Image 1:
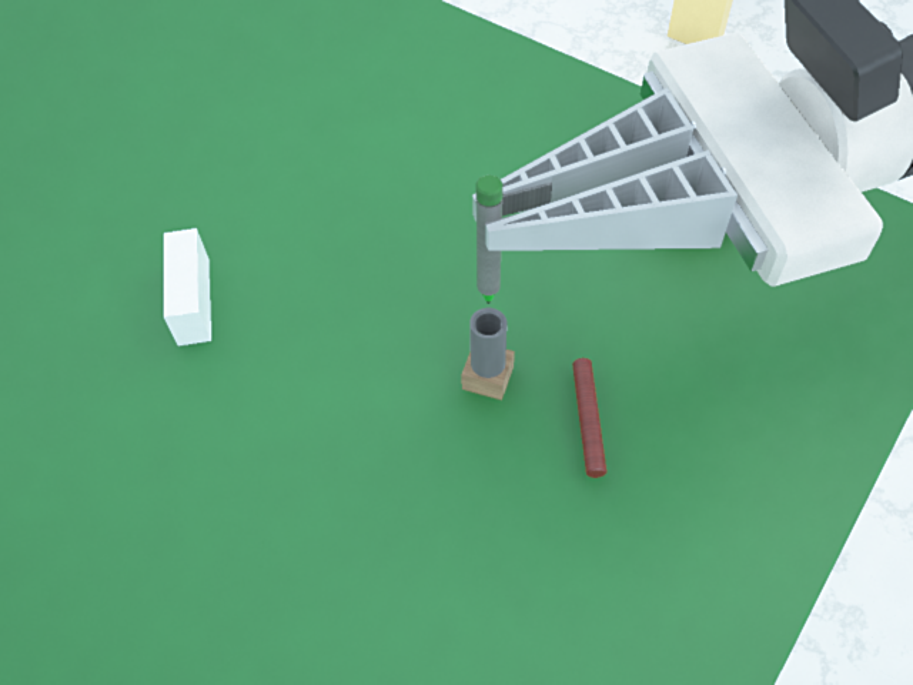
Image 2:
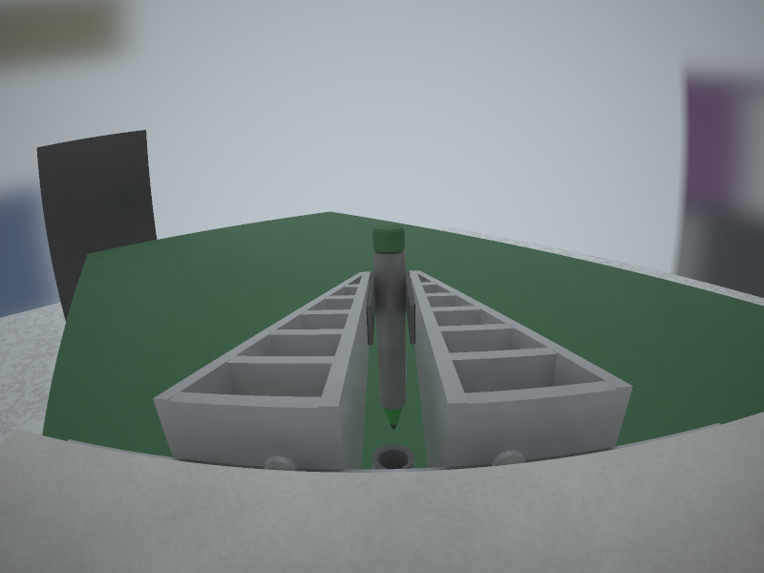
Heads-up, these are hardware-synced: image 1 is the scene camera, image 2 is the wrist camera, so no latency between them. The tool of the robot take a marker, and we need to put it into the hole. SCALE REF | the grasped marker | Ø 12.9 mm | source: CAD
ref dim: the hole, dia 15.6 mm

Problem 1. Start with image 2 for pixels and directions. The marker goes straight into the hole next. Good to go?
Yes. It's lined up and straight, so slide it straight in.
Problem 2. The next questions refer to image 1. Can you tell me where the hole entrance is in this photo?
(488, 322)
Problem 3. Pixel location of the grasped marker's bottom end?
(488, 303)
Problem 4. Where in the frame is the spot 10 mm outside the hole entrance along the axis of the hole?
(488, 312)
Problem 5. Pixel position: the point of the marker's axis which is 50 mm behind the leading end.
(488, 246)
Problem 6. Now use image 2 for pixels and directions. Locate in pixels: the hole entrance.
(393, 457)
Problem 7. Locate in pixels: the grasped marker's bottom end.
(393, 428)
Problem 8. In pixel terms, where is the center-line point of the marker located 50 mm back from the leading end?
(391, 336)
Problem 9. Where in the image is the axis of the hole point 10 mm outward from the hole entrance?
(393, 442)
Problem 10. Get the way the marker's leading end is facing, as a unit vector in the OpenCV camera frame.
[0.03, 0.95, 0.31]
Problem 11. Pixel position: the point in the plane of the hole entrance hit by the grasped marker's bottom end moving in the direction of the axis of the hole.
(394, 457)
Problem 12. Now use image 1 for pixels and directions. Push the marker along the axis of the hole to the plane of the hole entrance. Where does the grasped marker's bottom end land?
(488, 322)
